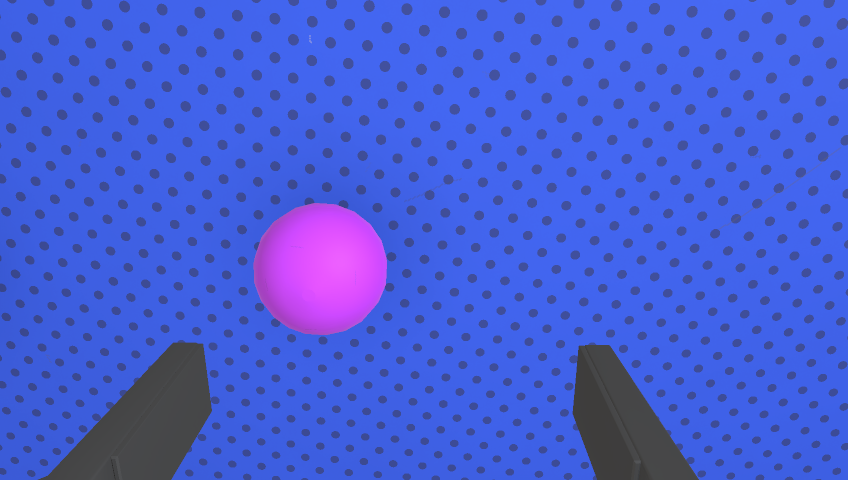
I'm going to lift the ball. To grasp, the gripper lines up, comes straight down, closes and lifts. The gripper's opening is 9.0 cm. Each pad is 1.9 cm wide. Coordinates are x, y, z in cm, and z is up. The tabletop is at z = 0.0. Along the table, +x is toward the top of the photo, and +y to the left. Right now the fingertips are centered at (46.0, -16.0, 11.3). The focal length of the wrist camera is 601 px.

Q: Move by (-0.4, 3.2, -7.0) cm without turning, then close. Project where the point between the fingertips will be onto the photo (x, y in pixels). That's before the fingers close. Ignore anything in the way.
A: (315, 283)

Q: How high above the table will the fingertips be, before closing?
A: 4.2 cm

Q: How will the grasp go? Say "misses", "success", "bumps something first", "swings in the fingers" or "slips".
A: slips
